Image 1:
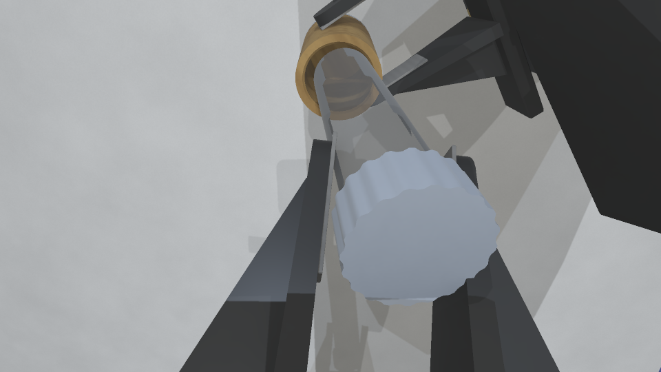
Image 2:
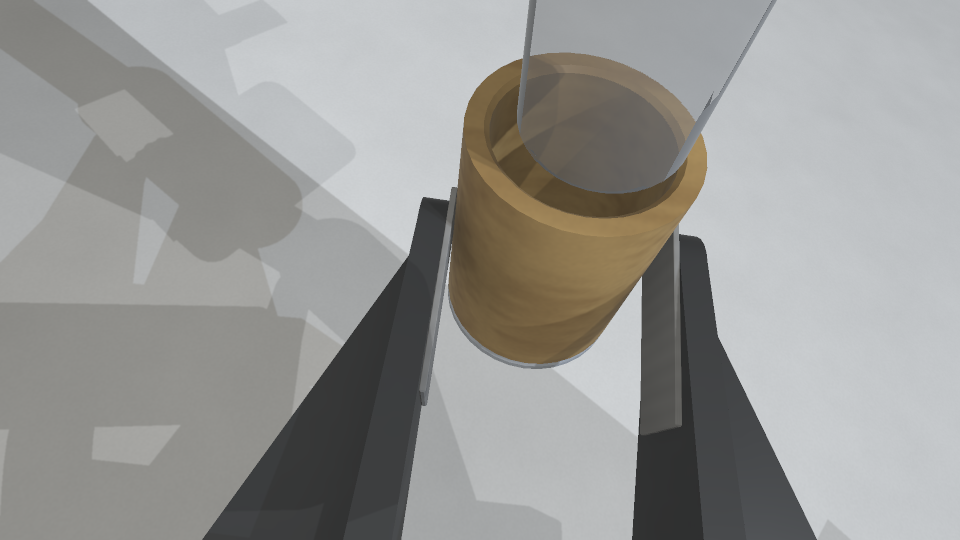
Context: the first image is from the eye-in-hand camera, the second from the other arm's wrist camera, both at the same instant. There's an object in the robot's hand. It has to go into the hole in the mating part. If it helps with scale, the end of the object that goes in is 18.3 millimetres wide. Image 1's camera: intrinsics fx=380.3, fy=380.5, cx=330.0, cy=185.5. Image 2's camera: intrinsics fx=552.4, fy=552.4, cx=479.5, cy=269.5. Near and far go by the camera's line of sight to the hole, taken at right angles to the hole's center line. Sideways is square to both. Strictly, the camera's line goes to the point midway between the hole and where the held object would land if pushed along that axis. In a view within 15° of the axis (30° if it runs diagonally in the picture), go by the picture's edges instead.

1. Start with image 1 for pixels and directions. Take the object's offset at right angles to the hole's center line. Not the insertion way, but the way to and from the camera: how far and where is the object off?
2 mm too close to the camera

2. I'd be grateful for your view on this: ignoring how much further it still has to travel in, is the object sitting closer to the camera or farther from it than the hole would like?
closer

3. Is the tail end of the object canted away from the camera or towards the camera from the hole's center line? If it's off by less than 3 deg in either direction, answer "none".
none

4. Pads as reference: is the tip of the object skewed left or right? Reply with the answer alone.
Left
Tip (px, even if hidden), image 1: [343, 77]
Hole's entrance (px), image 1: [338, 79]
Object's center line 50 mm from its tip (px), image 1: [377, 157]
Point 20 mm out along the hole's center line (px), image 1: [339, 102]
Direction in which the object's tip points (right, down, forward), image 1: [-0.11, -0.55, 0.83]
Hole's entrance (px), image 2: [586, 134]
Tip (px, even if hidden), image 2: [602, 125]
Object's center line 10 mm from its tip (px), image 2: [626, 51]
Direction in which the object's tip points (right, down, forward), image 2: [-0.02, 0.43, 0.90]
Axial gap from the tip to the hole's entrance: 0.003 m
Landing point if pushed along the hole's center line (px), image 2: [593, 148]
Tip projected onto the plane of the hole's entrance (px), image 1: [342, 74]

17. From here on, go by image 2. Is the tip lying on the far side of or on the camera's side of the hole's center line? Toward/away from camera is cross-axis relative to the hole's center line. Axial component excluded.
Camera's side

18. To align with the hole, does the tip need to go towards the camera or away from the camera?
Away
